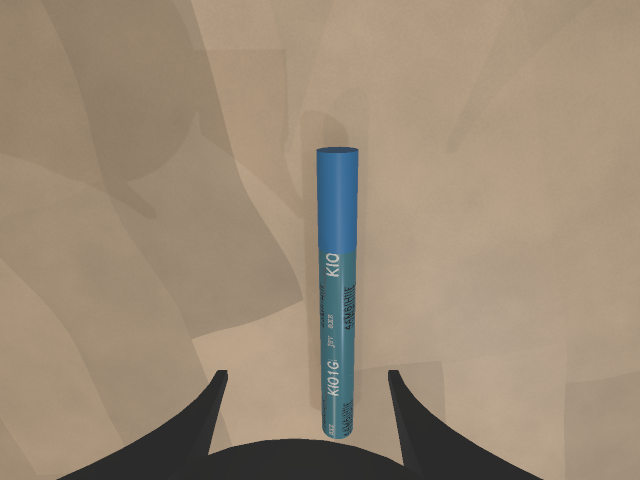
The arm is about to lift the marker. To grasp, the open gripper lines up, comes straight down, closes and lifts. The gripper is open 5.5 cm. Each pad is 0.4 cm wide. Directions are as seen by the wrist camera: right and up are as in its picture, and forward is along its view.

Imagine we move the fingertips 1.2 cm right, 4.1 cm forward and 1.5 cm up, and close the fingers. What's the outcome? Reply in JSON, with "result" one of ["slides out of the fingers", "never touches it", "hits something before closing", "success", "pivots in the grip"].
{"result": "success"}

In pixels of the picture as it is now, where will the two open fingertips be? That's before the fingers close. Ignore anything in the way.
[277, 308] and [399, 308]

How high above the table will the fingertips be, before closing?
0.8 cm

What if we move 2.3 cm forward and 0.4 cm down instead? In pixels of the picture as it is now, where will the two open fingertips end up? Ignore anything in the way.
[241, 363] and [378, 363]

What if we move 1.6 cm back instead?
[214, 392] and [397, 392]
